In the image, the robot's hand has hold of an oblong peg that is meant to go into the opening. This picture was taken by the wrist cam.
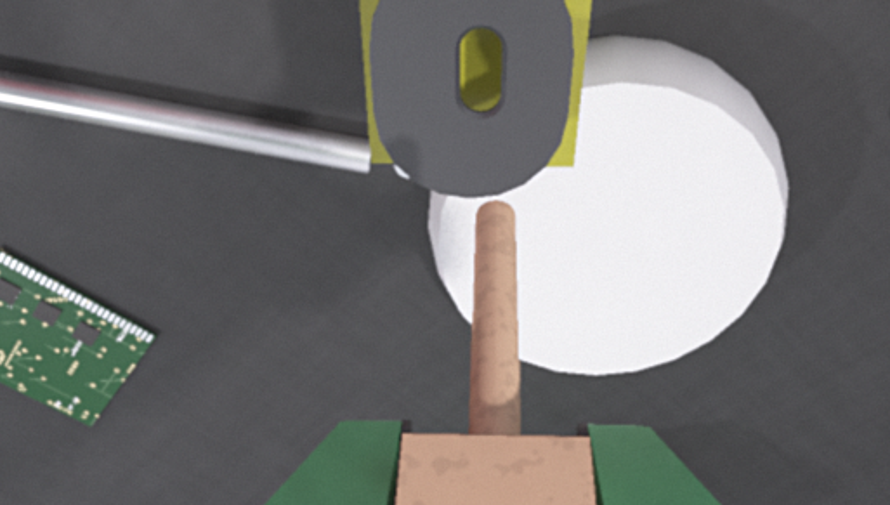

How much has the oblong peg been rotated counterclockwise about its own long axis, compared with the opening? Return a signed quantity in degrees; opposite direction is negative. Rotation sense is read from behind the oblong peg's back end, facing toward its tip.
0
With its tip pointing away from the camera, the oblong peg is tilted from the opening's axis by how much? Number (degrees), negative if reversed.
-3
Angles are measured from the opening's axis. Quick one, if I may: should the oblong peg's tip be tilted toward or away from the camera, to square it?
Away
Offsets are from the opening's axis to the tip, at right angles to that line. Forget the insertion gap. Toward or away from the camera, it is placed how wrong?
Too far away from the camera
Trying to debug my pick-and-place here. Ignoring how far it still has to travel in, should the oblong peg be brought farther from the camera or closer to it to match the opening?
Closer
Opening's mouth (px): (480, 73)
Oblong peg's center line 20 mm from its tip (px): (494, 342)
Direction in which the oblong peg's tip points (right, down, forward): [0.03, -0.74, 0.67]
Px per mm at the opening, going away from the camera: 6.0
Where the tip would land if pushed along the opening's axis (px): (498, 100)
